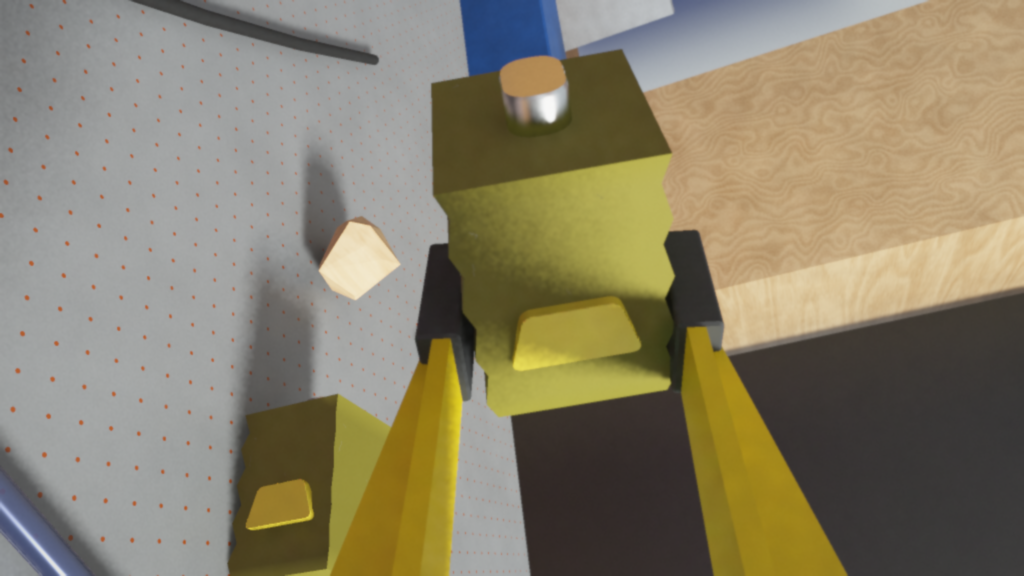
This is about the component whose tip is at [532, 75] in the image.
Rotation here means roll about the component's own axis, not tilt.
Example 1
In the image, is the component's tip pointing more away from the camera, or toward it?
toward
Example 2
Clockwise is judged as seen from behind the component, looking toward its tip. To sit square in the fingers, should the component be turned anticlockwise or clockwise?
anticlockwise
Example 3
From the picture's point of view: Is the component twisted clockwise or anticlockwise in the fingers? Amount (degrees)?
6 degrees anticlockwise
